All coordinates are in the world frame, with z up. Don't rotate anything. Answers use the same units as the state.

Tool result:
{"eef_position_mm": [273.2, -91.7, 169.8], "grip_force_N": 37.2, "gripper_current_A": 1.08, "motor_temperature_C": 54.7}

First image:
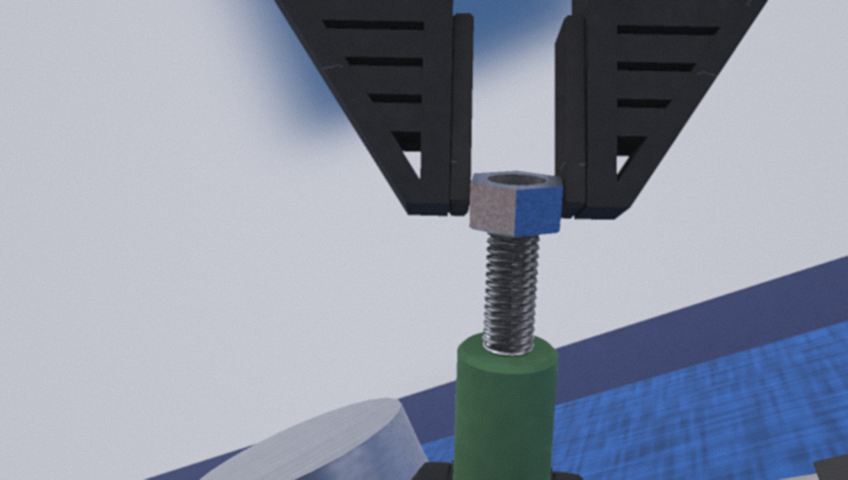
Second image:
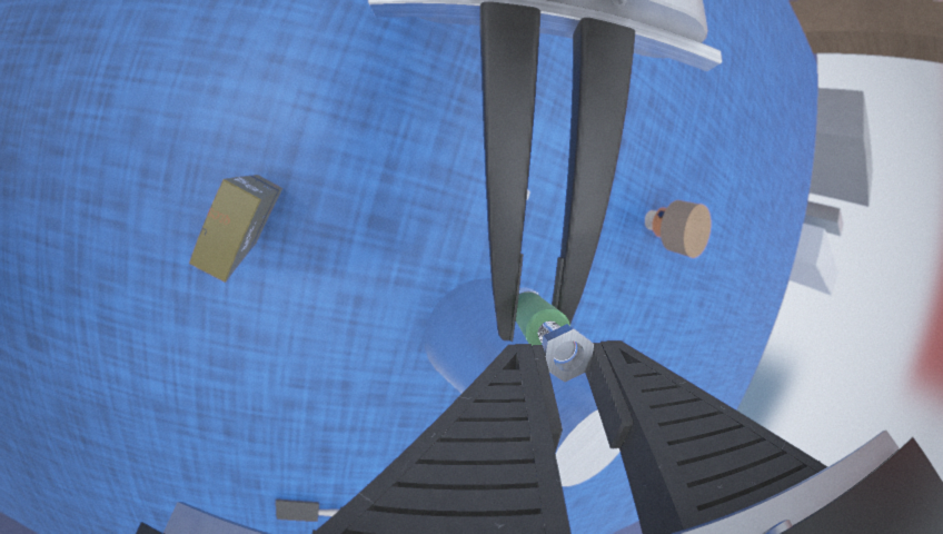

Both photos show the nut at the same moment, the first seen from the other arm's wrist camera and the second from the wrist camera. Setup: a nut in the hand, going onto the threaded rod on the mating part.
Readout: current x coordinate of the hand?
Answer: 273.2
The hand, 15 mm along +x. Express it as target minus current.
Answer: [15.0, 0.0, 0.0]
